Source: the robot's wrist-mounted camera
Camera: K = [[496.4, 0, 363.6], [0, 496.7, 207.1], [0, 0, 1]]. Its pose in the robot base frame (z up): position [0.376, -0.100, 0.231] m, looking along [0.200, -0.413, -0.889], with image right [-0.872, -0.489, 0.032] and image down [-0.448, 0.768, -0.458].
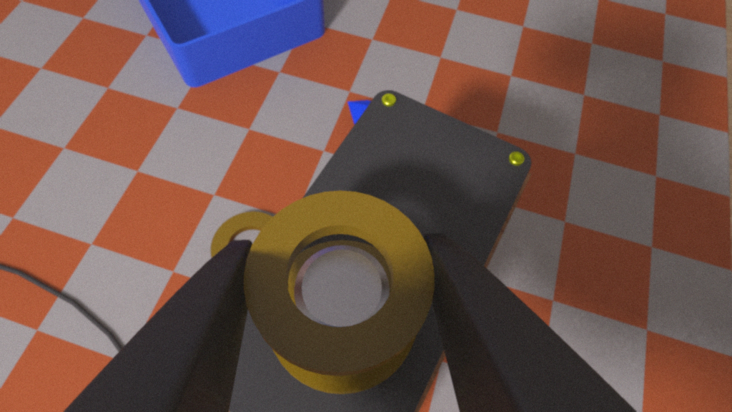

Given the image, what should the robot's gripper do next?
It's lined up and straight, so guide it straight on.

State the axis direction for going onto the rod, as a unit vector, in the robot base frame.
[0.00, 0.00, -1.00]

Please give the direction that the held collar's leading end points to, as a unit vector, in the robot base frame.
[0.00, 0.01, -1.00]

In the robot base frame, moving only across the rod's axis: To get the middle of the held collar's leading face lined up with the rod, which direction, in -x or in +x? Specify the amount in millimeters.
-x, 0.4 mm

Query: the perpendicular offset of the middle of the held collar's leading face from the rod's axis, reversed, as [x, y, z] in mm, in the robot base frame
[-0.4, -0.1, 0.0]

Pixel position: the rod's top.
[341, 286]

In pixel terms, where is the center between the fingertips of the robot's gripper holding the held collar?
[339, 251]

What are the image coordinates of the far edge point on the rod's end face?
[340, 249]

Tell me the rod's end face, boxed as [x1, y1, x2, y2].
[301, 250, 381, 326]

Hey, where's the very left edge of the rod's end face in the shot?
[301, 288]

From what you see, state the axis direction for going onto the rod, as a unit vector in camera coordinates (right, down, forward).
[-0.03, 0.46, 0.89]

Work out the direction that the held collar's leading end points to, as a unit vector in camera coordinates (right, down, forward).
[-0.04, 0.47, 0.88]

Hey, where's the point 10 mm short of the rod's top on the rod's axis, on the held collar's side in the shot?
[341, 272]

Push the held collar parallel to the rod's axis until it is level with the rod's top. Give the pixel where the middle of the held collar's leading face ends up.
[340, 286]
